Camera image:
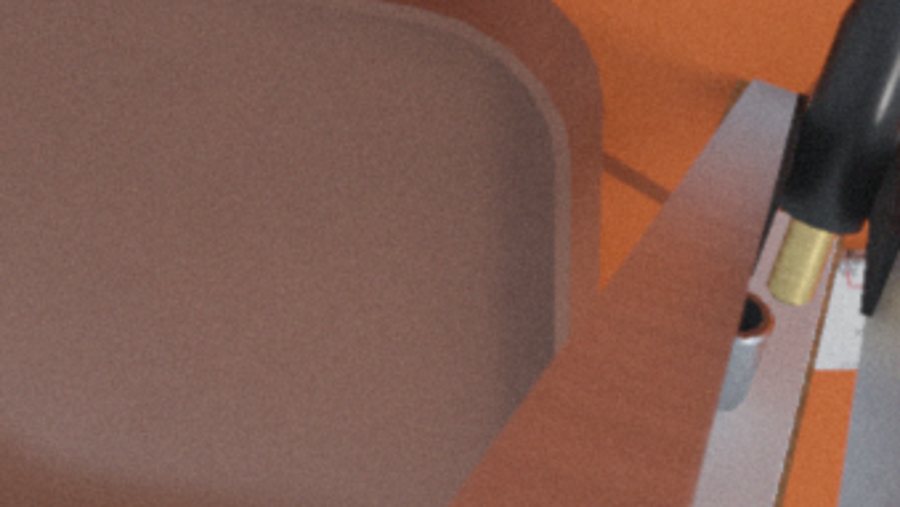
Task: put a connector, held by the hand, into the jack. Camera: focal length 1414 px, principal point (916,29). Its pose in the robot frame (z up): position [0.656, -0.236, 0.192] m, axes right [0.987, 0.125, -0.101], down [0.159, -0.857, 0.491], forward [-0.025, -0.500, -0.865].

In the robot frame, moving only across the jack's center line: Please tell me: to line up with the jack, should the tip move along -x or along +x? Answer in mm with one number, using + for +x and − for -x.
-4.2

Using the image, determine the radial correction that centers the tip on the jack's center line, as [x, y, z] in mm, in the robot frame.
[-4.2, 0.9, -3.7]

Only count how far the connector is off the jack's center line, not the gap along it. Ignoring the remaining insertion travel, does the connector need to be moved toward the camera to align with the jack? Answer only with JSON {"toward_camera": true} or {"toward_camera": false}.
{"toward_camera": false}

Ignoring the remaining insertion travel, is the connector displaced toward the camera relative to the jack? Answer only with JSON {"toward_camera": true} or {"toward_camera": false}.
{"toward_camera": true}

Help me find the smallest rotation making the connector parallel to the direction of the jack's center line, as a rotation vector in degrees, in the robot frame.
[15, -3, 0]

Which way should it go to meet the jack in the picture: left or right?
Left

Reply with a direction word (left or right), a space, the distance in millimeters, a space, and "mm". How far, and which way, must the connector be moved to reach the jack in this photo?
left 4.5 mm

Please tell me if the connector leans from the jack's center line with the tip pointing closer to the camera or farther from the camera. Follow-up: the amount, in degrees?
closer, 16 deg

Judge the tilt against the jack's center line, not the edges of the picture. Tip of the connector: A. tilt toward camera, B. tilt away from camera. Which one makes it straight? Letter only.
B

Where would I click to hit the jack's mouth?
(738,312)

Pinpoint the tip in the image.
(787,296)

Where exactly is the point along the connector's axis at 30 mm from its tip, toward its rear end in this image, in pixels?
(879,54)

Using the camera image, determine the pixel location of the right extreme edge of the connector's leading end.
(803,302)

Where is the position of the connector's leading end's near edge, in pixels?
(784,303)

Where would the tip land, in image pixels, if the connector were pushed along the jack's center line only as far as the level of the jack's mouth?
(766,345)
